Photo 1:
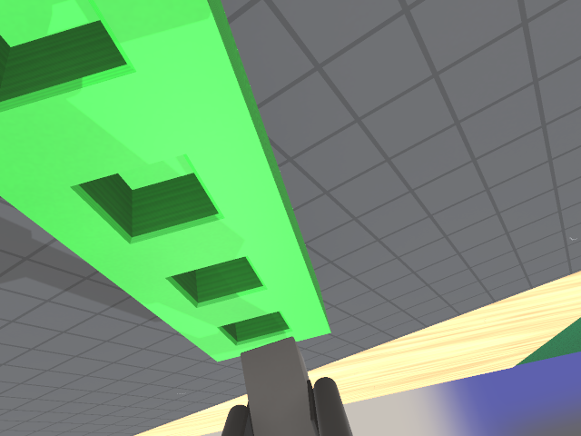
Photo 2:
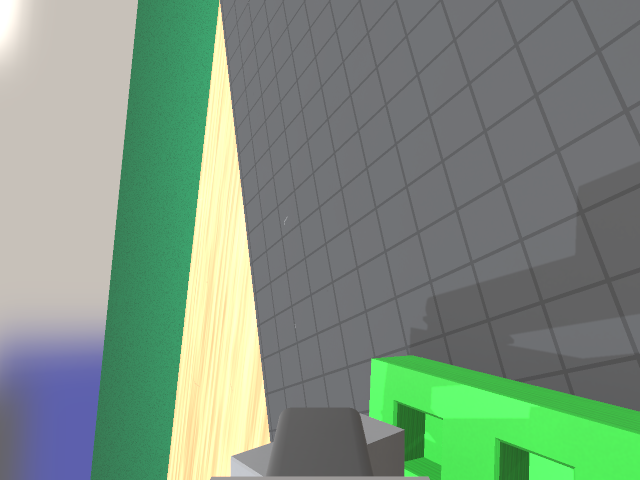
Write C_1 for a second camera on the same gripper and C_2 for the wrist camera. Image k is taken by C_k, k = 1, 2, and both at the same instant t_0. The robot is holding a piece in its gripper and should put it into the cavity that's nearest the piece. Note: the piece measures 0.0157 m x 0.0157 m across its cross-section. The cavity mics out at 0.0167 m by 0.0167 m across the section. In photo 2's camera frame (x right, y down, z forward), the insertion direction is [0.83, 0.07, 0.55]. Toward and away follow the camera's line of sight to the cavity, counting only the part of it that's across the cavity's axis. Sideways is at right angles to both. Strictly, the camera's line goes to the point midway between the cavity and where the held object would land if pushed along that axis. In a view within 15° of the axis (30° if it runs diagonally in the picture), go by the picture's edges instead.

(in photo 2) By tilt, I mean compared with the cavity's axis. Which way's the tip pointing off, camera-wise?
Away from the camera.
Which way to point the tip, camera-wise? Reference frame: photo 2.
Toward the camera.
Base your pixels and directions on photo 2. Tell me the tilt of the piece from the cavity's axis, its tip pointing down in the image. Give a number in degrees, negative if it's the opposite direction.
-7
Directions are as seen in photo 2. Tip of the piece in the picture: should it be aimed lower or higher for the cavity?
lower
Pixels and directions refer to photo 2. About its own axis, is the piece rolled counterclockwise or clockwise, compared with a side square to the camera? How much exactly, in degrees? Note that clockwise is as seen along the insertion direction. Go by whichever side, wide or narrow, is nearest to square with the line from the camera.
Clockwise, 33 degrees
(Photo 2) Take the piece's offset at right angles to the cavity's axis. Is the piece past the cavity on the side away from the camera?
Yes
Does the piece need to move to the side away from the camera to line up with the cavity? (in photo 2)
No
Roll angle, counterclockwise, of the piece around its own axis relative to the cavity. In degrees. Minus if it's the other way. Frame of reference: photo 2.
-1
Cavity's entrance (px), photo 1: [257, 329]
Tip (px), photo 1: [272, 354]
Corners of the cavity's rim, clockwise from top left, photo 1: [220, 327], [278, 312], [290, 331], [237, 344]
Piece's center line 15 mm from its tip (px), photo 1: [284, 405]
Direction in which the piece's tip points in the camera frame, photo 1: [-0.23, -0.72, 0.66]
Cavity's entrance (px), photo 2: [415, 443]
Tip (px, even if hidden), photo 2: [382, 450]
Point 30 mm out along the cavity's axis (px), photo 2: [321, 463]
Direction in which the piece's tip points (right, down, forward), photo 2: [0.75, 0.00, 0.66]
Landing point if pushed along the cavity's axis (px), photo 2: [401, 446]
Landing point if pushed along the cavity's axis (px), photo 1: [269, 333]
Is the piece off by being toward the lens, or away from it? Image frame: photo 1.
Away from the lens, 4.9 mm.
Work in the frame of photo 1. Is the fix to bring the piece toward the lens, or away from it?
Toward the lens, 4.9 mm.
